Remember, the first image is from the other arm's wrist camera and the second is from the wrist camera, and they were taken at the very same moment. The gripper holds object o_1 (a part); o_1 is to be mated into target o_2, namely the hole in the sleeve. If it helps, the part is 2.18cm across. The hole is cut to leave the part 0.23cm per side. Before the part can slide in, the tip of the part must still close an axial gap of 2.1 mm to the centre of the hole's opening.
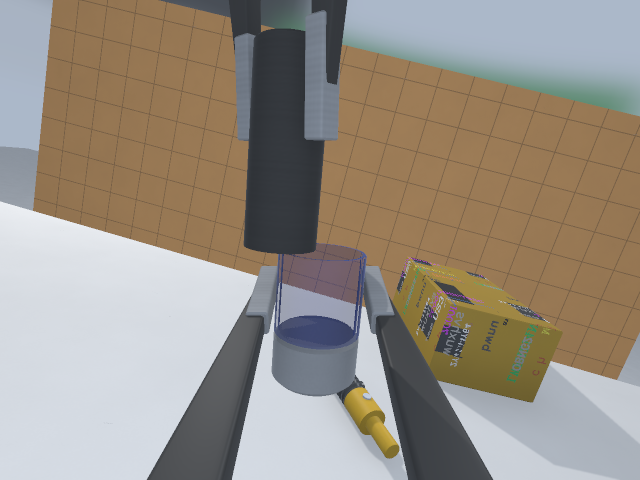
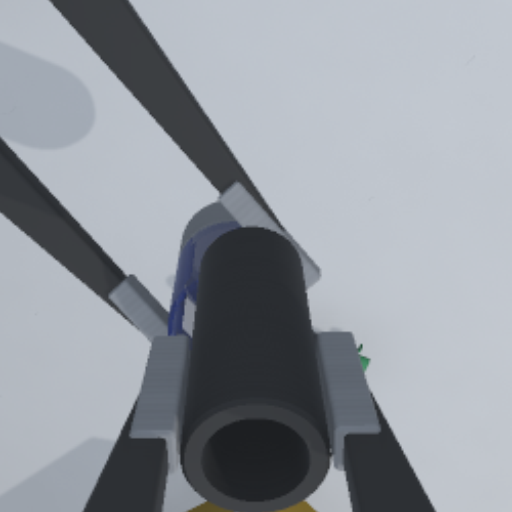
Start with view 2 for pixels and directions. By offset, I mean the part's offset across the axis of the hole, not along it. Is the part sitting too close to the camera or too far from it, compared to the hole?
Too close
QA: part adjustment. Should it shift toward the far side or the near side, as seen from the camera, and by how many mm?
Far side, 15.2 mm
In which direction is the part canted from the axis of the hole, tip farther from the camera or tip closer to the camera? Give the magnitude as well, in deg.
0.5° closer
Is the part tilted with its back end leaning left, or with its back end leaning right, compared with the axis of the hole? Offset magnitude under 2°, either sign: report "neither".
neither
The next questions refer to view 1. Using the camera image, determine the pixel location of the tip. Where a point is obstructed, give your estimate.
(280, 246)
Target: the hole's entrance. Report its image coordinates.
(322, 251)
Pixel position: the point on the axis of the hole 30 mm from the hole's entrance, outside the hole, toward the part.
(330, 157)
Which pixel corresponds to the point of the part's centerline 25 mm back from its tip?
(285, 162)
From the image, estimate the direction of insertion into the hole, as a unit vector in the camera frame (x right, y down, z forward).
[-0.08, 0.98, 0.17]
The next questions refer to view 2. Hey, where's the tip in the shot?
(251, 273)
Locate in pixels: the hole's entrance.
(232, 330)
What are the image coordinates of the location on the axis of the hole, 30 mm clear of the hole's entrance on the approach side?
(230, 414)
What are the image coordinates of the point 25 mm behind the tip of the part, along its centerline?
(252, 338)
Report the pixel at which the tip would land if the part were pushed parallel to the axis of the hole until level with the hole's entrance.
(251, 269)
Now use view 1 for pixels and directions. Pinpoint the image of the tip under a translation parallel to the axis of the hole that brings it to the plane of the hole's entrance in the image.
(279, 253)
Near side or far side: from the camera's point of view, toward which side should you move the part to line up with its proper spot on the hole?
Far side
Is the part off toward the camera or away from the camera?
toward the camera
